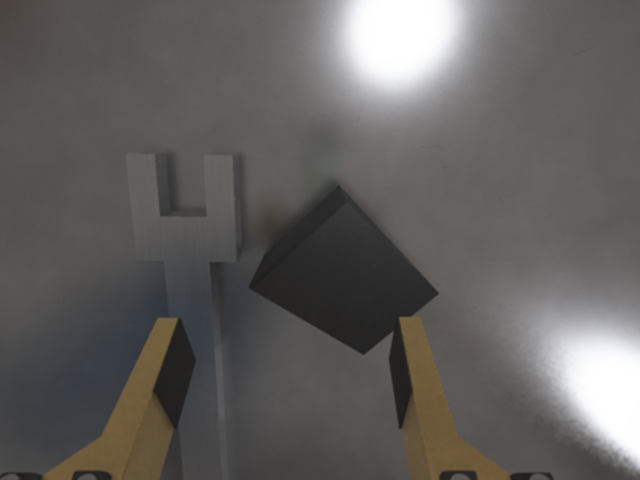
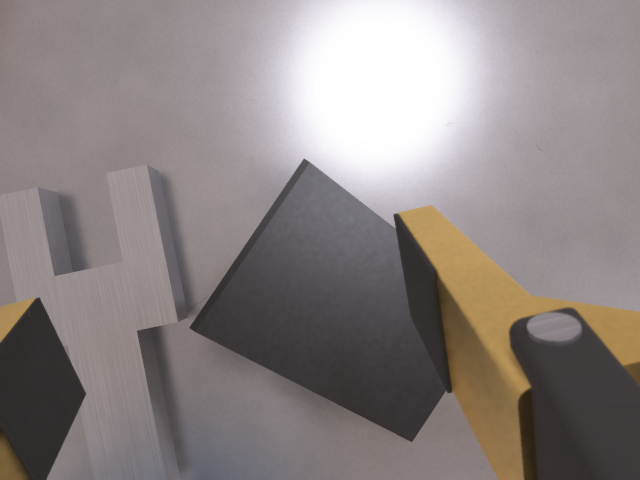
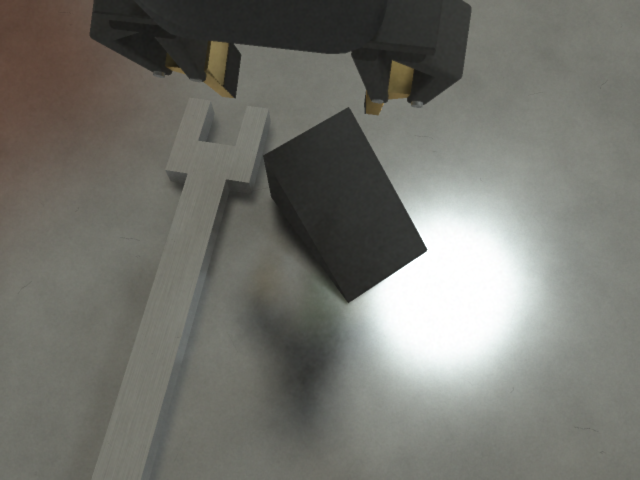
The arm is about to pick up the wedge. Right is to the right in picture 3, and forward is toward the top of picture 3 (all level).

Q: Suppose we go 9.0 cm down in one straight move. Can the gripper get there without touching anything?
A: No.
